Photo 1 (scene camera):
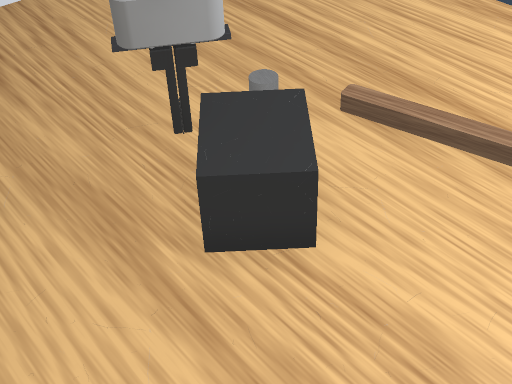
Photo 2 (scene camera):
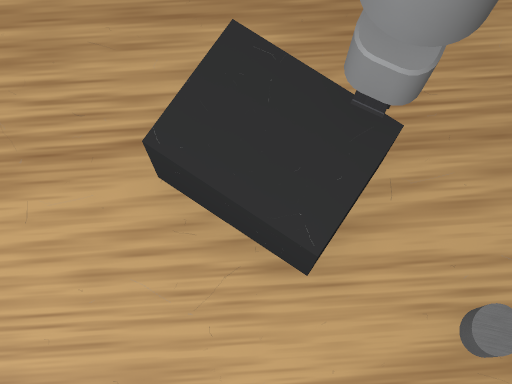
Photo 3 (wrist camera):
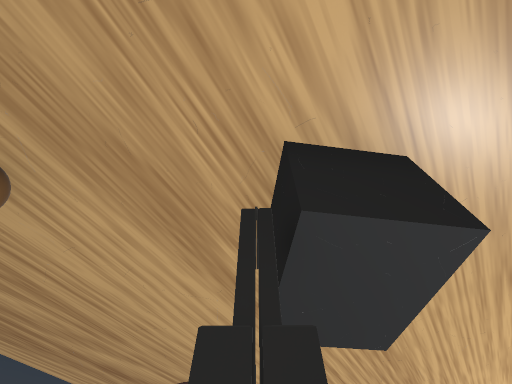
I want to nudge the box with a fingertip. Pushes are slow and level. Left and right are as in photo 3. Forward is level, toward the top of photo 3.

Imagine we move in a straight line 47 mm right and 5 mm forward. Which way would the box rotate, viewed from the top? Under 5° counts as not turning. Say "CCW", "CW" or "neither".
CW

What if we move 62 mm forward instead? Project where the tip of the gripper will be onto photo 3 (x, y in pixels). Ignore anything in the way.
(256, 119)

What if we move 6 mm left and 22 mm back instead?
(247, 247)

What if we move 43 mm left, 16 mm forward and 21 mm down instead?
(188, 180)

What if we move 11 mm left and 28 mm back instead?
(239, 253)

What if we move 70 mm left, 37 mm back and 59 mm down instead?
(176, 209)

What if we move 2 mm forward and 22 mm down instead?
(256, 197)

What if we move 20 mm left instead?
(222, 221)

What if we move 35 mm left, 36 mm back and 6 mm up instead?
(203, 269)
